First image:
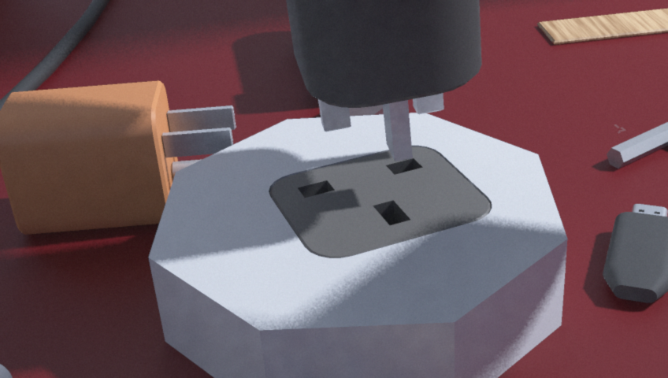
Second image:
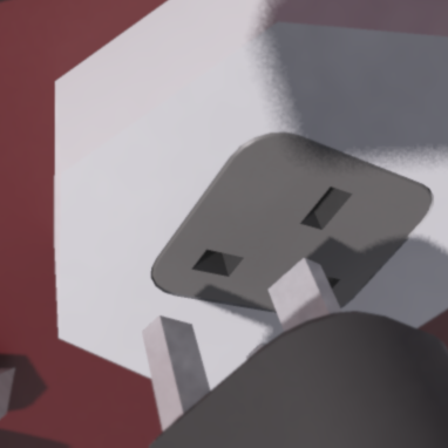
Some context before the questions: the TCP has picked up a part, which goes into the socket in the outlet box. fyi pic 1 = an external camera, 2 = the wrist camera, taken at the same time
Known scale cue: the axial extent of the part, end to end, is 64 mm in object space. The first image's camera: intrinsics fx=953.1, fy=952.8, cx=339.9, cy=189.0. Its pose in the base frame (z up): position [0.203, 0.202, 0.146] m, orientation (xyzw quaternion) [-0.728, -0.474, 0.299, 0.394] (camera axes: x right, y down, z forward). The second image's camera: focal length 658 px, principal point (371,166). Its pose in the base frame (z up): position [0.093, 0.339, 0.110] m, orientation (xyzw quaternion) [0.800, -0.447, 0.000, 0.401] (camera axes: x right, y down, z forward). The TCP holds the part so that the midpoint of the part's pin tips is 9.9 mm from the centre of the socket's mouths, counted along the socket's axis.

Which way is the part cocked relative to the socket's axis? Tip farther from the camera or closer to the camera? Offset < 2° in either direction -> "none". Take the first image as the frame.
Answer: none
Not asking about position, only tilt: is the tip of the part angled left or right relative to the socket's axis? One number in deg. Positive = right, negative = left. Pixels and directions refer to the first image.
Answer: 3
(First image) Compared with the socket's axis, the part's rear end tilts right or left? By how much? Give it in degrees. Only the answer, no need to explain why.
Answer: 3° left
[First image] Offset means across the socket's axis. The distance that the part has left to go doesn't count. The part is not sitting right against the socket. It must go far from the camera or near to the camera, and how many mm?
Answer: Near to the camera, by 9.1 mm.
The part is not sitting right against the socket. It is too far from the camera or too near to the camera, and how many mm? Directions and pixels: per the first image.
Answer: Too far from the camera, by 9.1 mm.
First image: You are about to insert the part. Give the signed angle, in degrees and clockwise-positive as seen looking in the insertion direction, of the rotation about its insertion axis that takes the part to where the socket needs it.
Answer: -12°
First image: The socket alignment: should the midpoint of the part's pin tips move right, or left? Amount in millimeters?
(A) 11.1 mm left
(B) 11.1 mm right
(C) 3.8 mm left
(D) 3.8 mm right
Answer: C
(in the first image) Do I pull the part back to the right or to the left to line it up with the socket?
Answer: left
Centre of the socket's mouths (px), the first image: (377,196)
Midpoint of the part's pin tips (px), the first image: (391,136)
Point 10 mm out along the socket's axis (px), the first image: (375,157)
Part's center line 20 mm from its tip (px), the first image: (383,55)
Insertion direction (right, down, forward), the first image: [0.06, 0.86, 0.51]
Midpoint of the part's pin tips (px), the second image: (260,303)
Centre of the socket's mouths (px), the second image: (301,238)
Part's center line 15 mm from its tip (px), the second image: (290,384)
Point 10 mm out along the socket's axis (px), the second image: (318,282)
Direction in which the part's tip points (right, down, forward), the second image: [-0.40, -0.66, 0.64]
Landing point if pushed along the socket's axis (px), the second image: (245,257)
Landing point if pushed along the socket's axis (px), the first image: (393,175)
